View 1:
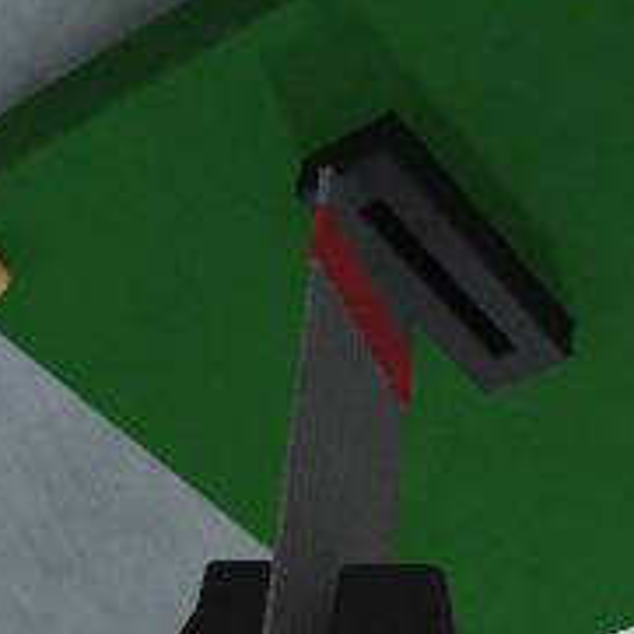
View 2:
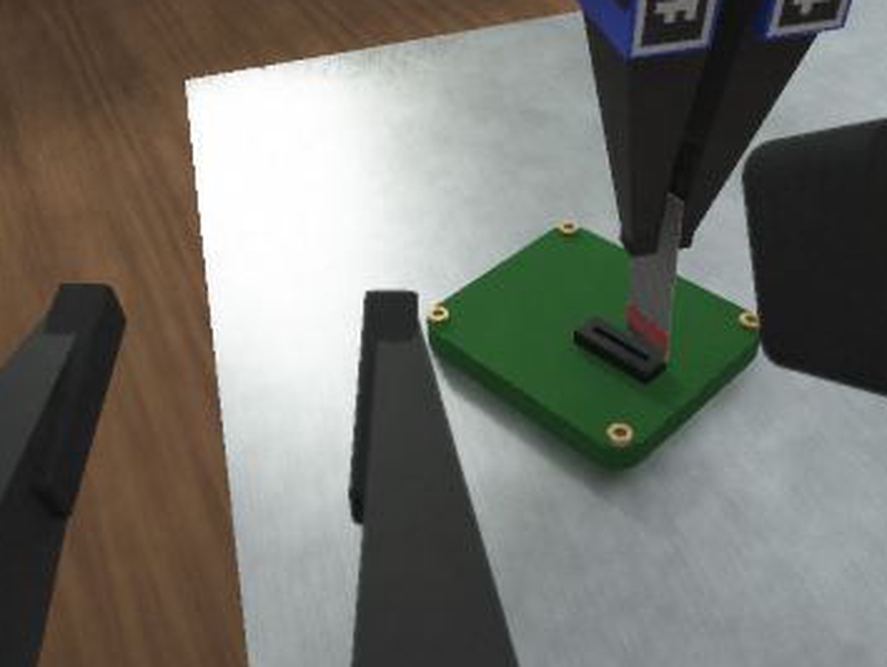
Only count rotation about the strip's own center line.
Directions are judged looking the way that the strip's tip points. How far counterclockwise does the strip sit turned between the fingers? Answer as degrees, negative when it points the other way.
14
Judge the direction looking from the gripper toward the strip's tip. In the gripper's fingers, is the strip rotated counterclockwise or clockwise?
Counterclockwise
